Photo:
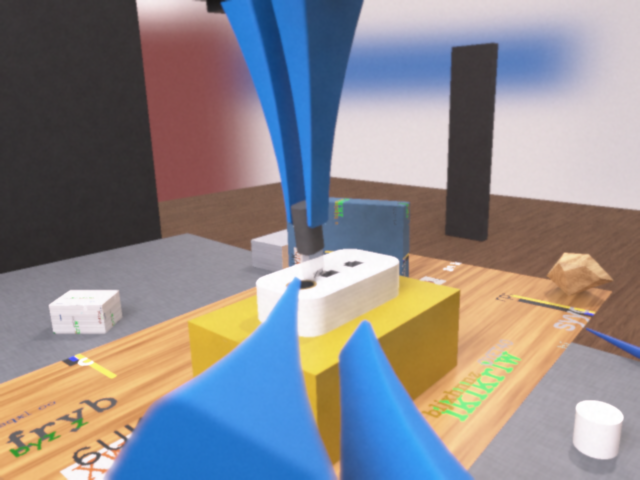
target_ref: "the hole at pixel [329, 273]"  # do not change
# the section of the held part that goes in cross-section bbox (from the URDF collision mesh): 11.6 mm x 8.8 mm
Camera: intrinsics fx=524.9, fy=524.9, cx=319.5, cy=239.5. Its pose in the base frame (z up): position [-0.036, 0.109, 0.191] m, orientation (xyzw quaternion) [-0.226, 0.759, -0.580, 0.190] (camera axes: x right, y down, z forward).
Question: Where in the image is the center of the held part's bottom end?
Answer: (314, 275)
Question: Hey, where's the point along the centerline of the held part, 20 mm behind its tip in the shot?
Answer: (309, 241)
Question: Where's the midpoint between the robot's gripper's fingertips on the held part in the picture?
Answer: (308, 223)
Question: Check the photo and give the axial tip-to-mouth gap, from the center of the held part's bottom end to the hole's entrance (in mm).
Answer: 2.3
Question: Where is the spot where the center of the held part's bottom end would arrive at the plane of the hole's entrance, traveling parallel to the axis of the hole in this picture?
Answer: (314, 279)
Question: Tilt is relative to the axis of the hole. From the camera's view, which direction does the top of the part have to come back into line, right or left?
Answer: Right
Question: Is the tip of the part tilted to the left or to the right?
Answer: The tip is tilted to the right.
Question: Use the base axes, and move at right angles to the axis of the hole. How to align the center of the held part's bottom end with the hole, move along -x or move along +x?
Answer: -x
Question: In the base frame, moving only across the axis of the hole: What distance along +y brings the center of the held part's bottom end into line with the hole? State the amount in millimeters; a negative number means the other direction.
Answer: -12.2
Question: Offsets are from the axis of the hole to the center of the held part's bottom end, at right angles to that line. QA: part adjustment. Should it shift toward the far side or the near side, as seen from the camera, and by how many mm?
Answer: Far side, 9.2 mm
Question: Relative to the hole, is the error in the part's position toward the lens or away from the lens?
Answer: Toward the lens
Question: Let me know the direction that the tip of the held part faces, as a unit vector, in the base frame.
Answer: [-0.01, -0.13, -0.99]
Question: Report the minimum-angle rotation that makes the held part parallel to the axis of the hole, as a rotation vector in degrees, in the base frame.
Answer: [8, -1, 0]
